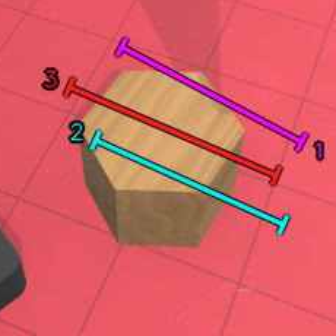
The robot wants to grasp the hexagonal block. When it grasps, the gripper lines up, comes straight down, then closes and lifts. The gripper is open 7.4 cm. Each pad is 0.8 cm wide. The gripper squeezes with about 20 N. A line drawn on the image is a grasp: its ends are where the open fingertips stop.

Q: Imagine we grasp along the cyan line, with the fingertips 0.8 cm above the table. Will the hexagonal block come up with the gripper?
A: Yes.
